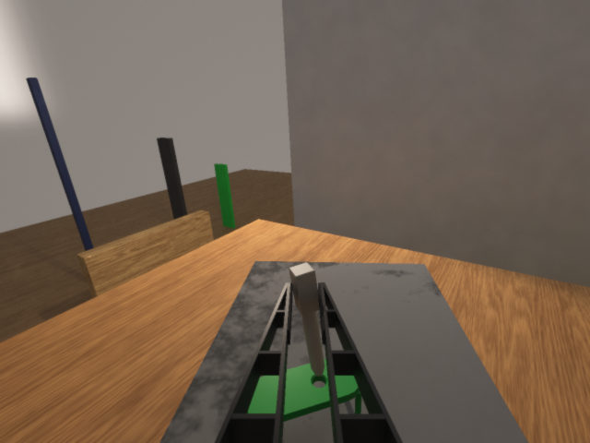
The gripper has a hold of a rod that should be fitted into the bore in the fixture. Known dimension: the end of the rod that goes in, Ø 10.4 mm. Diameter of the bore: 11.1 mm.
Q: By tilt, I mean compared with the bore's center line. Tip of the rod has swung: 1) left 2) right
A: 2
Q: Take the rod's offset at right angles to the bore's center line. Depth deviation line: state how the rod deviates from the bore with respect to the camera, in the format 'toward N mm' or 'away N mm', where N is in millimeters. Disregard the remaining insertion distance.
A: toward 8.0 mm
